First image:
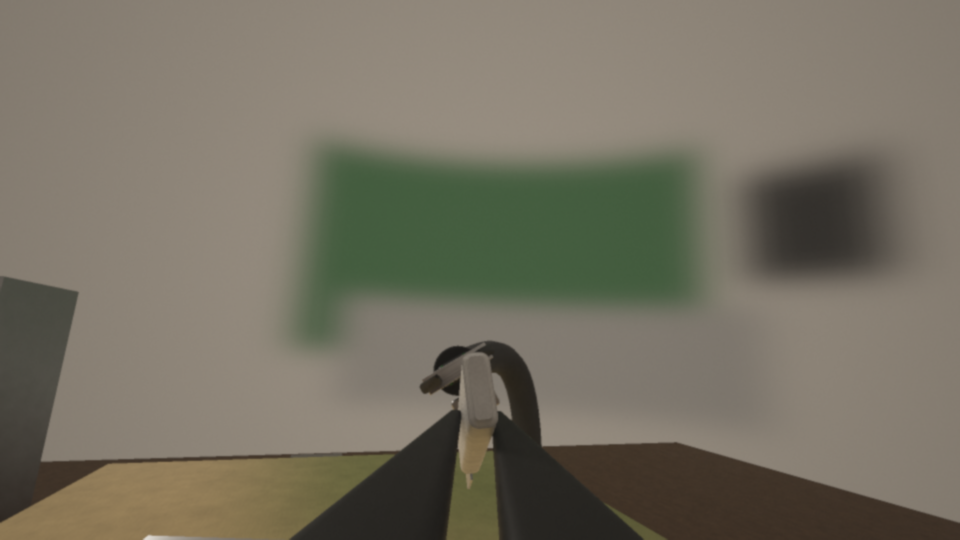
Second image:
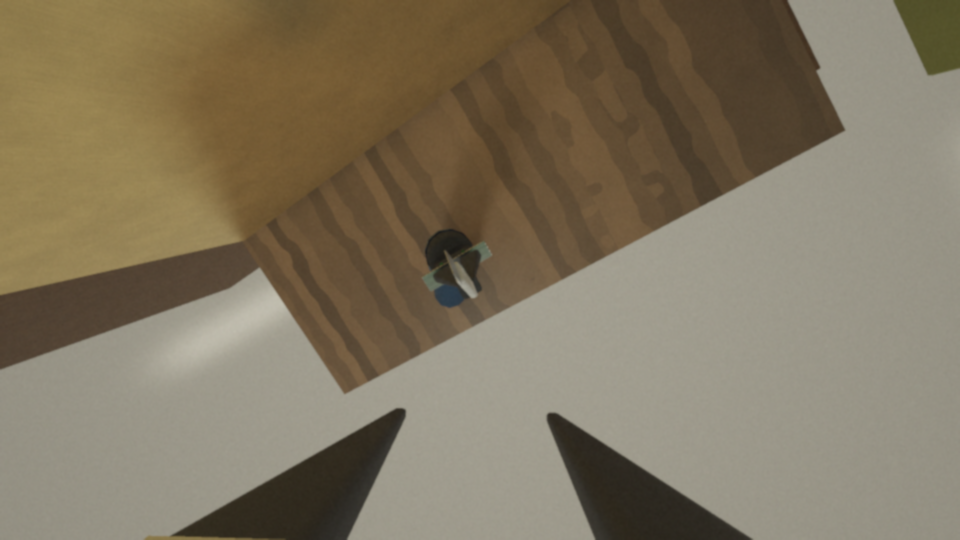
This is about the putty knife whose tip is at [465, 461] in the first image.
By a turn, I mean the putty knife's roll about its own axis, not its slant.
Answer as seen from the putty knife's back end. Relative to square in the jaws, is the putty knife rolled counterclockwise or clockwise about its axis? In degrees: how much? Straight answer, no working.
9 degrees counterclockwise
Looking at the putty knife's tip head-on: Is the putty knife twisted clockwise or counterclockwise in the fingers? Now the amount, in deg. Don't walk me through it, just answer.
9 degrees clockwise
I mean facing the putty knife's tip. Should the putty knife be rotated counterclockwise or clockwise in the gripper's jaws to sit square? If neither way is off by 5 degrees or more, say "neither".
counterclockwise
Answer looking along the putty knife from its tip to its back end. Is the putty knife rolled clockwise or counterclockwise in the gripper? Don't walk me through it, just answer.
clockwise
